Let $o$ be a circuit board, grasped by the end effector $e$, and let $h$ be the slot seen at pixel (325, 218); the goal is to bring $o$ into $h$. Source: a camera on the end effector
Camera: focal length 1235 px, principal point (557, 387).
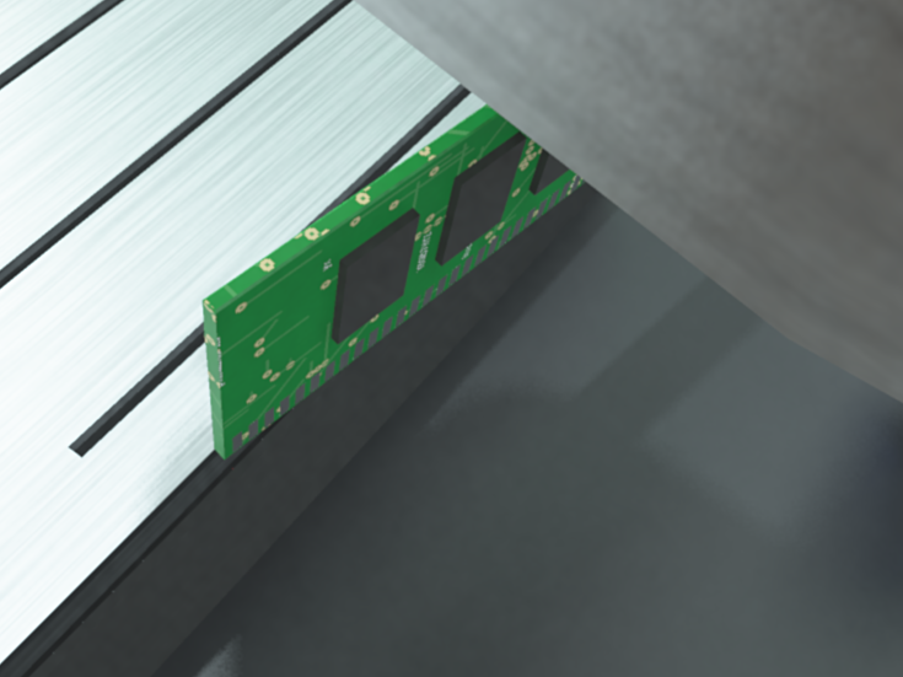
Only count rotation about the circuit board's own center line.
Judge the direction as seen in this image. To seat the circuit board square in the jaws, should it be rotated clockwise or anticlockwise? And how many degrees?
anticlockwise, 6°

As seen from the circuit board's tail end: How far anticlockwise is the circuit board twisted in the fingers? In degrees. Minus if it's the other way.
-6

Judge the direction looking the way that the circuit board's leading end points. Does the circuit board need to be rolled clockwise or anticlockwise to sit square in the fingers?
anticlockwise
